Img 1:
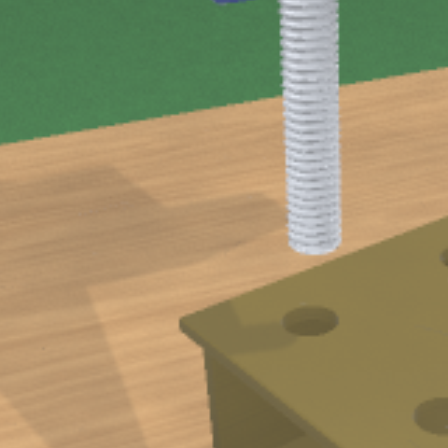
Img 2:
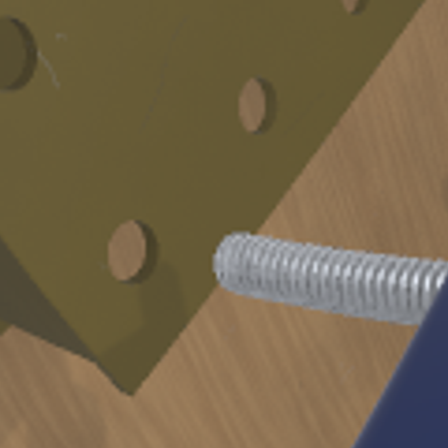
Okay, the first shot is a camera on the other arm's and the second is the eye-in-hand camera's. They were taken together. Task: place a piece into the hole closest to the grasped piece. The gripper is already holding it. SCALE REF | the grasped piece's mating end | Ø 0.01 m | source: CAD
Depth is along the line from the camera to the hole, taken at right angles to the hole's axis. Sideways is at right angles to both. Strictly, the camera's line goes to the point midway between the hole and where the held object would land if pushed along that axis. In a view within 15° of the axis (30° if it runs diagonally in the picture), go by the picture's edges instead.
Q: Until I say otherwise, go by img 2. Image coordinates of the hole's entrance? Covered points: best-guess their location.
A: (133, 252)
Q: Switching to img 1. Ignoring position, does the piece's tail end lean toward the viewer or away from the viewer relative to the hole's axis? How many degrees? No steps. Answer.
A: 0°
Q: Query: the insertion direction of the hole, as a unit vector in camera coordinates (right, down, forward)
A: [0.01, 0.85, 0.53]
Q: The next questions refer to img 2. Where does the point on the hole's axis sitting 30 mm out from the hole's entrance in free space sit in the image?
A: (276, 290)
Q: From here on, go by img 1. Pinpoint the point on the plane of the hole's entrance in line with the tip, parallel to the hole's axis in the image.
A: (319, 330)
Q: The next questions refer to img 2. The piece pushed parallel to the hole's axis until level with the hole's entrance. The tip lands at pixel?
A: (149, 240)
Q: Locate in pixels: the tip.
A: (234, 262)
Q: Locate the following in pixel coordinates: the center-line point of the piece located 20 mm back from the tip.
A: (342, 281)
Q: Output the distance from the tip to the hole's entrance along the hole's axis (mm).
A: 19.0
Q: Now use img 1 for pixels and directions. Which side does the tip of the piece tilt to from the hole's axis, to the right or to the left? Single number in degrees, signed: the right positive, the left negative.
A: -1
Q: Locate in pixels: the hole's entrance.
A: (310, 320)
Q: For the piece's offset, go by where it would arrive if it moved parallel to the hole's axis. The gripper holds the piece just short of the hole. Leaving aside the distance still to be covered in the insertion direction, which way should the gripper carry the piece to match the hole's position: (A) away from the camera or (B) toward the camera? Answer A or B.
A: A
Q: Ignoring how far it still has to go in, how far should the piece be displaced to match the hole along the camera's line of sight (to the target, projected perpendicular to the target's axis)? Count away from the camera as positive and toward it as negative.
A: +3.7 mm
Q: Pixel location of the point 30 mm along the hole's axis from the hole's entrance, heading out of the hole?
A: (303, 180)
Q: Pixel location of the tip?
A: (314, 243)
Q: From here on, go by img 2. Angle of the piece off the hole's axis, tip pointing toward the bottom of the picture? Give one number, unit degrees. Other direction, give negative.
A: 1
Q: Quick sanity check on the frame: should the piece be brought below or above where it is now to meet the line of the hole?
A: Below
